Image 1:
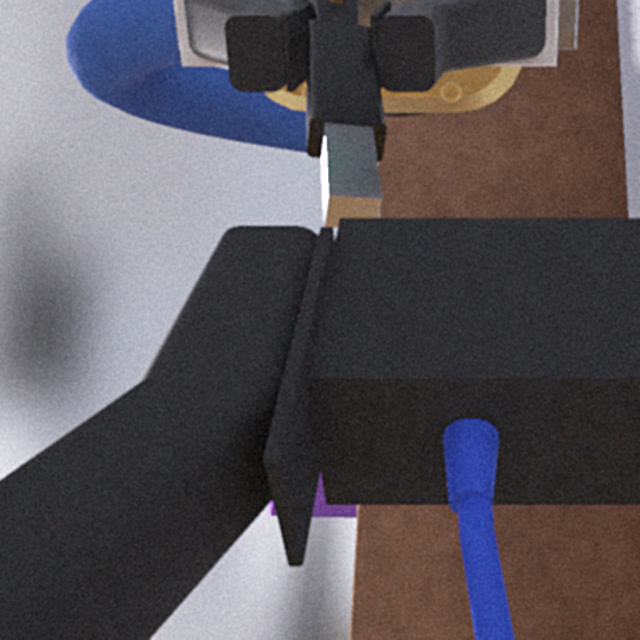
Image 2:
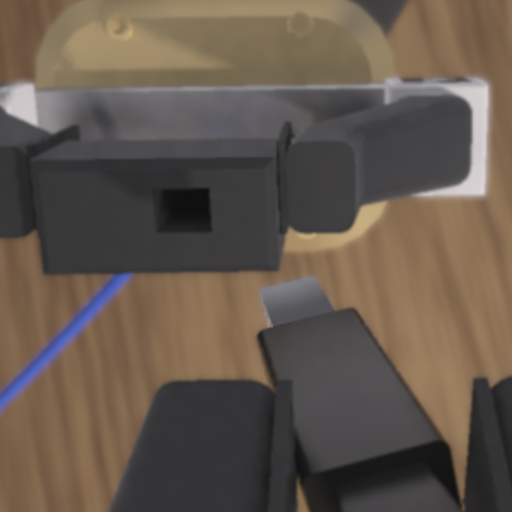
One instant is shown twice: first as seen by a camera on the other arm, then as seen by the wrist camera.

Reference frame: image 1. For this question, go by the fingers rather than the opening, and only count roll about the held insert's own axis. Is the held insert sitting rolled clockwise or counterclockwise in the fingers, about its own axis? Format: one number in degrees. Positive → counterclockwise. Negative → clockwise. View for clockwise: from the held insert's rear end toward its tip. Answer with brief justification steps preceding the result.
Across its tip, its midline runs from (325, 211) to (379, 215)
Square in the fingers, that would run from (325, 215) to (380, 210)
So it's rolled about 11° counterclockwise
Answer: 11
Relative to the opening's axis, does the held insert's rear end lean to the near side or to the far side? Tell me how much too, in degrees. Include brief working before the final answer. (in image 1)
Tip at (353, 213)
50 mm back along its center line: (338, 42)
If it were straight, that would be at (387, 40)
The difference has a component of 6.5 px to the far side
At about 5.62 px/mm, that's 6.5 / 5.62 = 1.2 mm
Its rear end leans asin(1.2 / 50) = 1° that way, so its tip points to the near side
Answer: far side, 1°
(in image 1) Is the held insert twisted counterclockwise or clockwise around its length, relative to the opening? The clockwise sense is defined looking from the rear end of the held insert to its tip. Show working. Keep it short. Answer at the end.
Across its tip, its midline runs from (325, 211) to (379, 215)
Matched to the opening, that would run from (325, 215) to (380, 210)
So it's rolled about 11° counterclockwise
Answer: counterclockwise
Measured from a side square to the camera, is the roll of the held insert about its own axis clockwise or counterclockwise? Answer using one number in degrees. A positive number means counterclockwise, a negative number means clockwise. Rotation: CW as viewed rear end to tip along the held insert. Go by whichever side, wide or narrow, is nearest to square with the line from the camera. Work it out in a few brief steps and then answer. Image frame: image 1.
Across its tip, its midline runs from (325, 211) to (379, 215)
Square to the camera, that would run from (325, 215) to (380, 211)
So it's rolled about 10° counterclockwise
Answer: 10
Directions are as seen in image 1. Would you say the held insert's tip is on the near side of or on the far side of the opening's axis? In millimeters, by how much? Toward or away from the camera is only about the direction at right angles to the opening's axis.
far side, 8.9 mm
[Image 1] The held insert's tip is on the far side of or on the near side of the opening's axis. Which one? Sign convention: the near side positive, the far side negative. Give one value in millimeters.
-8.9
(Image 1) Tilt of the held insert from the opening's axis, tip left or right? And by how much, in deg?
right, 9°
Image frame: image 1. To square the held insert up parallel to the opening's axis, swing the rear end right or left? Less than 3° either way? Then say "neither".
right
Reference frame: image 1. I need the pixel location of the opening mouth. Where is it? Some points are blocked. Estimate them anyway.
(472, 264)
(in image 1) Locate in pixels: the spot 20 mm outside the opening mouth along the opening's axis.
(472, 156)
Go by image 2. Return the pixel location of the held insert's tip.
(290, 301)
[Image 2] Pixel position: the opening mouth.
(182, 210)
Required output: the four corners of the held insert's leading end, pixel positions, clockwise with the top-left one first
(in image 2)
(258, 288), (313, 274), (322, 314), (267, 328)
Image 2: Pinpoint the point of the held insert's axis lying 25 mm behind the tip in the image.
(325, 373)
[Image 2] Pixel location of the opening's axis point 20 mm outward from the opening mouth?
(157, 244)
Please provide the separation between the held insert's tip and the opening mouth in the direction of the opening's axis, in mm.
18.6 mm
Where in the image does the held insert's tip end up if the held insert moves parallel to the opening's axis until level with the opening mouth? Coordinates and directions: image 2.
(295, 263)
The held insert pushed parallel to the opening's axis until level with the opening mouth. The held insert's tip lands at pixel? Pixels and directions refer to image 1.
(331, 318)
